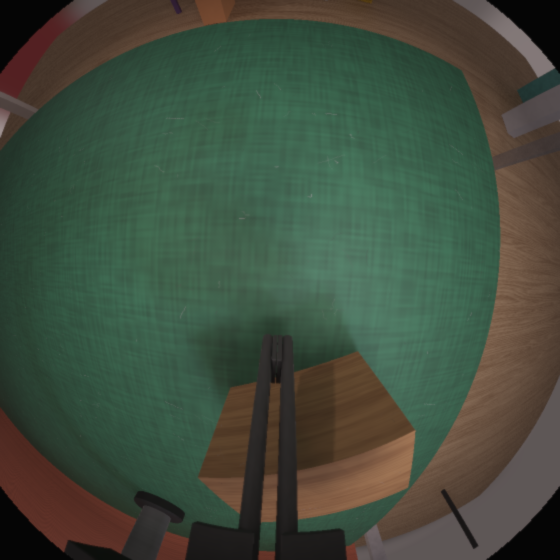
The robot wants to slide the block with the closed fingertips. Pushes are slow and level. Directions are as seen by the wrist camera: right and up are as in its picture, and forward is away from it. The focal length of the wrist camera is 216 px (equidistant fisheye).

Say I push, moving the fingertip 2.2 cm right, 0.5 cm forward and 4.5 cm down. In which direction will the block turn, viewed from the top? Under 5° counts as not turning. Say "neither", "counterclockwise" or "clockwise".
clockwise
